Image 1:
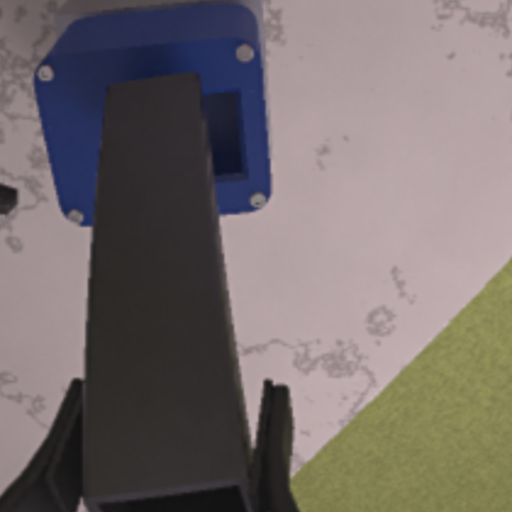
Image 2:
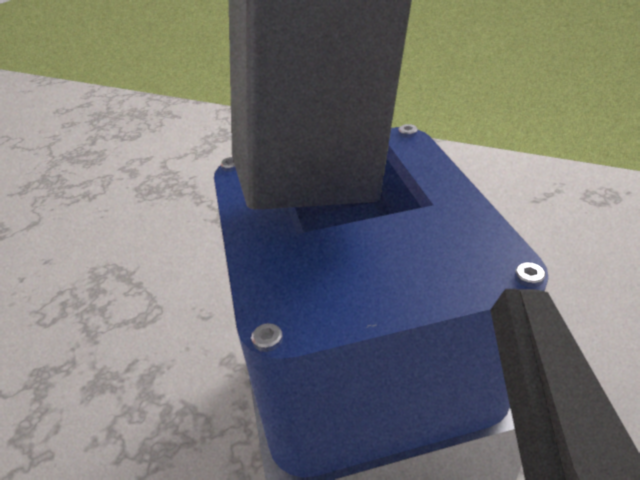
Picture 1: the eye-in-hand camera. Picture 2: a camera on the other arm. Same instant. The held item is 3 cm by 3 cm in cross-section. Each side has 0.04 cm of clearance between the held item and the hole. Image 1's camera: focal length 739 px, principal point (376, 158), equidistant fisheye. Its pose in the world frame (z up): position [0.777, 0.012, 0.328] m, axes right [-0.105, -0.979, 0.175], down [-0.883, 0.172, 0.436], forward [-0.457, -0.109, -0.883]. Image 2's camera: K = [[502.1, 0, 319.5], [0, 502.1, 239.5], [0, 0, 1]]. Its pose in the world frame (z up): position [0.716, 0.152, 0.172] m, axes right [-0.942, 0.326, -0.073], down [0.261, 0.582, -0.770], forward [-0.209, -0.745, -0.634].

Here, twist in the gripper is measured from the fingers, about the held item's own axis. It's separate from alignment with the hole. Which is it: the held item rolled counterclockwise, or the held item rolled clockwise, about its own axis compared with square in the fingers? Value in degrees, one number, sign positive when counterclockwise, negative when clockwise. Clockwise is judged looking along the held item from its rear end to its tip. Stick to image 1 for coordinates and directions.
-1
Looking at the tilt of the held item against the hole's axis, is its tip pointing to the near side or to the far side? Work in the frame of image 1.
Near side
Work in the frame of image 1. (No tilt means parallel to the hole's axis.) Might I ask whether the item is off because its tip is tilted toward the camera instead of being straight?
Yes
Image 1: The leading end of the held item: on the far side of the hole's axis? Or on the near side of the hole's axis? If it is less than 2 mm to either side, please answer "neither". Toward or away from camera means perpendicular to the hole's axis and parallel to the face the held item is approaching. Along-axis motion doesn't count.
Near side
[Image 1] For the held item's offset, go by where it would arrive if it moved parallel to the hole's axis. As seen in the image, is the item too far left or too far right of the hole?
Too far left
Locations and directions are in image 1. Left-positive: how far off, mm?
13 mm
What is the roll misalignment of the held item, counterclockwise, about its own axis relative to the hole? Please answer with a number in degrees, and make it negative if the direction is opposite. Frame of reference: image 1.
1
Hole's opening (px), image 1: (194, 139)
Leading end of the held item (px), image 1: (159, 118)
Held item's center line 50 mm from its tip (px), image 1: (161, 218)
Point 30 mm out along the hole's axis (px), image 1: (189, 180)
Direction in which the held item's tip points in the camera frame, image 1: [-0.24, -0.57, 0.78]
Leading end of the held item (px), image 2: (301, 174)
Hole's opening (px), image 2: (346, 182)
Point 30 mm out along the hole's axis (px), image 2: (341, 73)
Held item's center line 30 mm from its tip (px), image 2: (310, 42)
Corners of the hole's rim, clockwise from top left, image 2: (280, 165), (382, 145), (423, 202), (303, 227)
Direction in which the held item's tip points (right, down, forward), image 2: [-0.08, 0.83, 0.55]
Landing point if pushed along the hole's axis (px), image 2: (305, 211)
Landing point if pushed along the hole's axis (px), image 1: (162, 105)
